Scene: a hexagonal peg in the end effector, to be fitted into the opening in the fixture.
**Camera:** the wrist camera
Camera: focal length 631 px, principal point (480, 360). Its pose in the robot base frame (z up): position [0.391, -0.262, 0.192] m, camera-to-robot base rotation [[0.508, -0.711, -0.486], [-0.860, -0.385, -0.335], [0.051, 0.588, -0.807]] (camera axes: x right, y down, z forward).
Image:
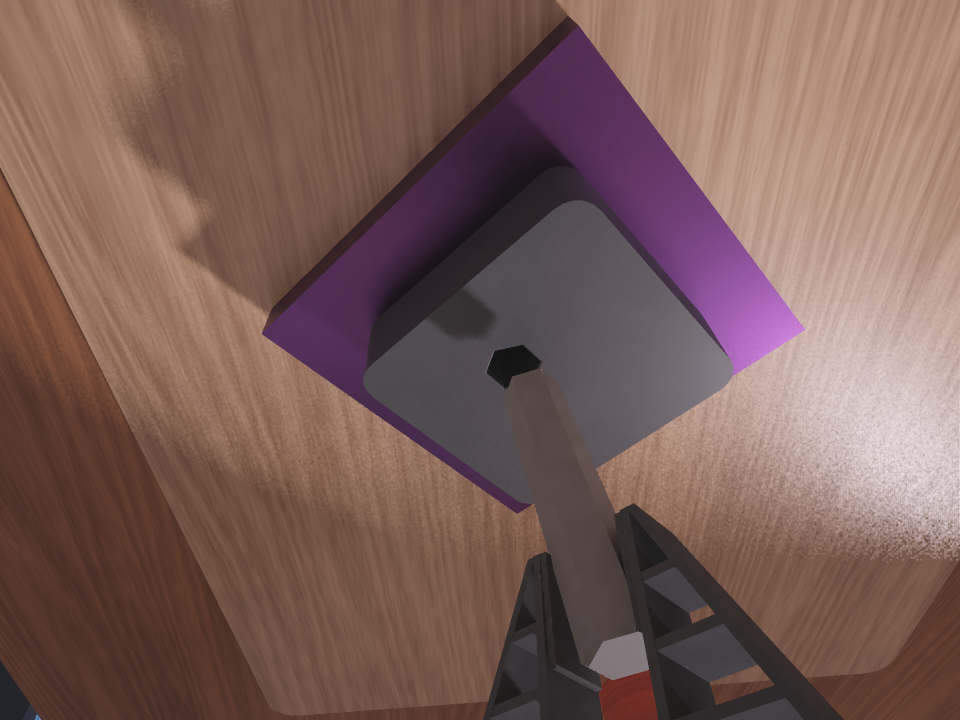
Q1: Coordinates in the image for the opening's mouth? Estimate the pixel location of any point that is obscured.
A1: (513, 367)

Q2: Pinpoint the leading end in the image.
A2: (530, 390)

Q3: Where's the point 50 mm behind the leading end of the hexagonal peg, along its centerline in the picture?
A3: (577, 518)

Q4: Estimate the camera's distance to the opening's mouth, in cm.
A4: 18.9 cm

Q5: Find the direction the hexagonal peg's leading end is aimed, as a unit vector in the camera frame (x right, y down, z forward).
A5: [-0.14, -0.52, 0.85]

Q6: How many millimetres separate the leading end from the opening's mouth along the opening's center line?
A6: 10.9 mm

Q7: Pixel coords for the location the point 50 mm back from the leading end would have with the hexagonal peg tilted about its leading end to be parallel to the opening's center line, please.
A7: (557, 532)

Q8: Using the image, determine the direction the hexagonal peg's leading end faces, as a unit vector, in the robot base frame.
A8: [-0.11, 0.03, -0.99]

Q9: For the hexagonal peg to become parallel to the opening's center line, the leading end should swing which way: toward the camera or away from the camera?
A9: toward

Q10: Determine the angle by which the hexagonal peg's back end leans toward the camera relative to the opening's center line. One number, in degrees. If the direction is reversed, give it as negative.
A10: 4

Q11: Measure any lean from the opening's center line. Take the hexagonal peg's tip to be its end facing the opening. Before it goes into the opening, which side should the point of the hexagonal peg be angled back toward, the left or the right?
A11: It should be angled back toward the right.

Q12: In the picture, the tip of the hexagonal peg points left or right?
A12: left

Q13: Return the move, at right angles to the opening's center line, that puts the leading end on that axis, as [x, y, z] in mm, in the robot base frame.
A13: [-2.0, 3.4, 0.0]

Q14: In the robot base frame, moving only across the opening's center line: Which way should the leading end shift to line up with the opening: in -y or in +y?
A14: +y

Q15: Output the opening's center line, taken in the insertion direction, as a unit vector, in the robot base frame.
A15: [0.00, 0.00, -1.00]

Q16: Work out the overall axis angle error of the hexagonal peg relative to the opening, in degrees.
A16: 7 degrees
